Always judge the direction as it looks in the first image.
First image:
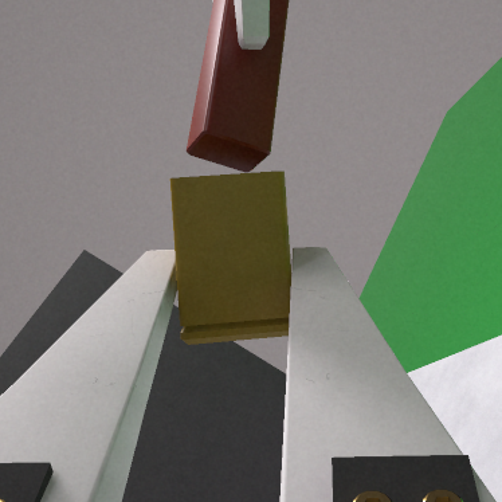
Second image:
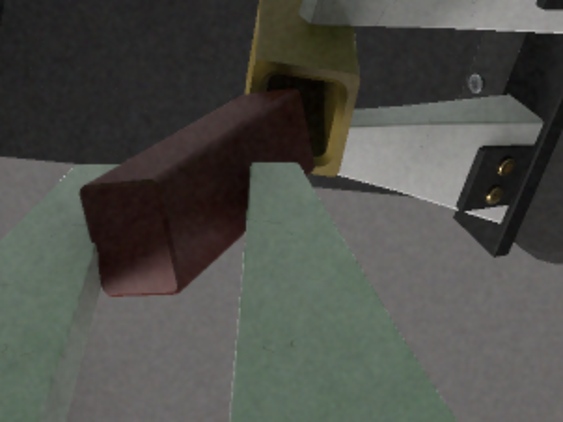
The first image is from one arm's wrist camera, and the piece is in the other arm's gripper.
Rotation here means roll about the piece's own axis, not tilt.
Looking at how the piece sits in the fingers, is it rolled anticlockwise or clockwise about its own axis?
Clockwise
